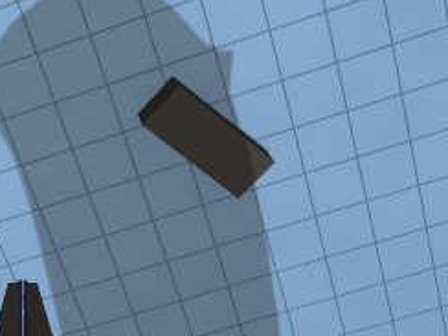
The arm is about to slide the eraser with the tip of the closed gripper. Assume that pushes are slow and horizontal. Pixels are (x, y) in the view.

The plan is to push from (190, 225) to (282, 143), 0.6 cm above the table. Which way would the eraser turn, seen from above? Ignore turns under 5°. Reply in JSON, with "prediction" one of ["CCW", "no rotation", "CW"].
{"prediction": "CCW"}
